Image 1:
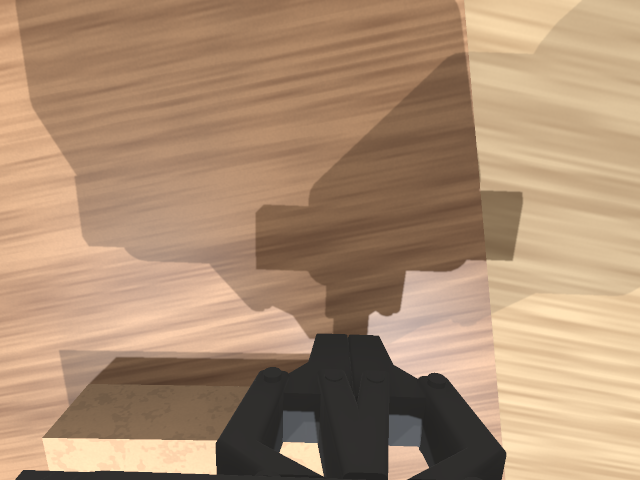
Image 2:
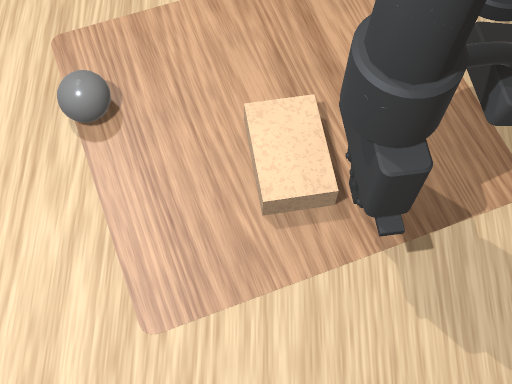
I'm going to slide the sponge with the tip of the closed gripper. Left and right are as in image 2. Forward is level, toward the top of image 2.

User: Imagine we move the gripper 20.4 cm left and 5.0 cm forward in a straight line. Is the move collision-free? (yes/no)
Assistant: no
